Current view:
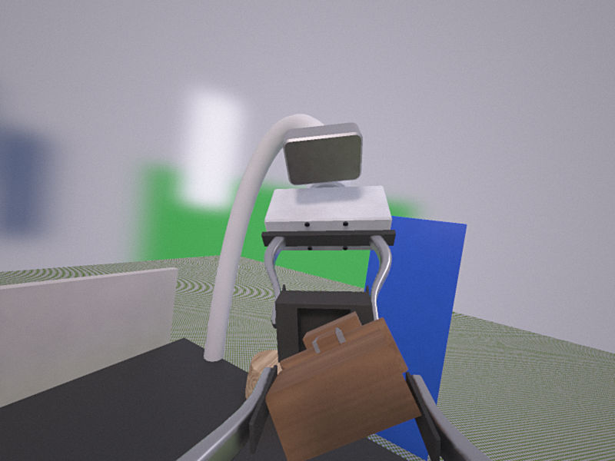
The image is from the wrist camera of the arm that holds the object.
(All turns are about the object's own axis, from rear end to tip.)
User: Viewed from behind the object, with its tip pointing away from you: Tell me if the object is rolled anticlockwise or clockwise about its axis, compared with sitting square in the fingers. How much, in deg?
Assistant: 24 degrees anticlockwise
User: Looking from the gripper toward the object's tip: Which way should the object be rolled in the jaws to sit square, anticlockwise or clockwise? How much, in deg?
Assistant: 24 degrees clockwise
